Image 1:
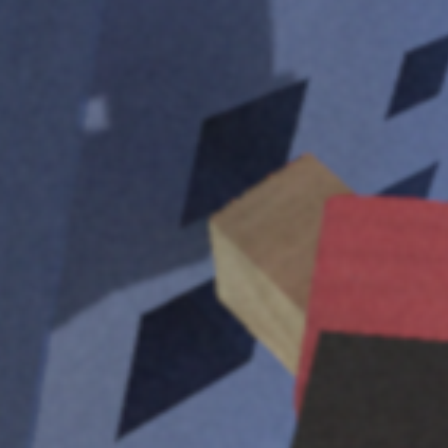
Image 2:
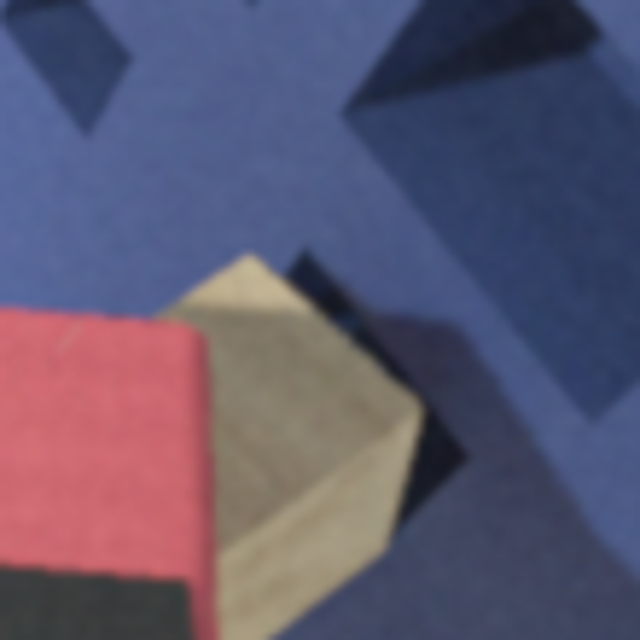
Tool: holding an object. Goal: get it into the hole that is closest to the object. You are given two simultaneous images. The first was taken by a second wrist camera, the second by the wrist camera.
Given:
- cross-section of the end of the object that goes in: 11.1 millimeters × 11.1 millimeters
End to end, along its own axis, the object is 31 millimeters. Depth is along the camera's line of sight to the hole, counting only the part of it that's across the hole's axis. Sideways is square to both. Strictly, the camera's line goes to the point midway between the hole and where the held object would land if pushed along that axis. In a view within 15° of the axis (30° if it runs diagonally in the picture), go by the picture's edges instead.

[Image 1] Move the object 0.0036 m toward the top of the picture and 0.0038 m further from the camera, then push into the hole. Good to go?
Not yet. That move goes the wrong way. Swing the object's back end 2° further from the camera, pivoting on its tip. Roll it 16° clockwise, as seen from its back end. Move the object 0.0036 m toward the top of the picture and 0.0038 m nearer to the camera. Then slide it straight in.
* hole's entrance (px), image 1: x=245, y=152
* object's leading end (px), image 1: x=259, y=220
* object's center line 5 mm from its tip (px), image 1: x=295, y=254
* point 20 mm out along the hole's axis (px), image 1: x=401, y=294
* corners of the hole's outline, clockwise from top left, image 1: x=202, y=119, x=310, y=76, x=283, y=180, x=178, y=230
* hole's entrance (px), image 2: x=340, y=402
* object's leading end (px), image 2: x=326, y=396
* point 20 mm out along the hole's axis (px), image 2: x=33, y=598
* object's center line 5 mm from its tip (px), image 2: x=251, y=448
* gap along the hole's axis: 0.0037 m
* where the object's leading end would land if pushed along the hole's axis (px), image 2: x=380, y=361
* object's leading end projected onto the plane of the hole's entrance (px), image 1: x=233, y=196
